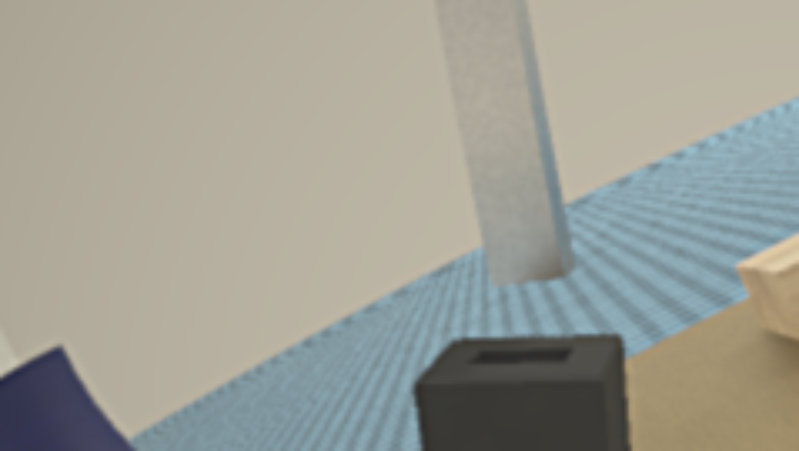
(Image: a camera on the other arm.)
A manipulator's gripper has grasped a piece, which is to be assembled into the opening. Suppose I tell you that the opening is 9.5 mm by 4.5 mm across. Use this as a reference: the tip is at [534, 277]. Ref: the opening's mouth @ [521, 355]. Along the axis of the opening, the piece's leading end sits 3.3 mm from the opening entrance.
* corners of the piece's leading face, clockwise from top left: [492, 286], [505, 276], [576, 268], [564, 278]
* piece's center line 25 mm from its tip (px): [490, 55]
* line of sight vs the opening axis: 73°
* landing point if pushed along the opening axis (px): [536, 306]
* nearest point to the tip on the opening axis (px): [518, 322]

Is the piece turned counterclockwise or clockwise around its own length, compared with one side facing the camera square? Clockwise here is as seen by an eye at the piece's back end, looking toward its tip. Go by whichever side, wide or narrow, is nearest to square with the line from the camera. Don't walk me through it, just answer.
clockwise

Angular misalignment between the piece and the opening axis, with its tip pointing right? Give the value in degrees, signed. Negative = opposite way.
7

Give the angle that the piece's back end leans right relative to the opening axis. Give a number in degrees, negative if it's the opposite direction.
-7

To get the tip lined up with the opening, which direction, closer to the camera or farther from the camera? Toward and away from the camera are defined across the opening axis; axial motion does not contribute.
closer

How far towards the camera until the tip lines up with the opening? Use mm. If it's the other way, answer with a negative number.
17.6
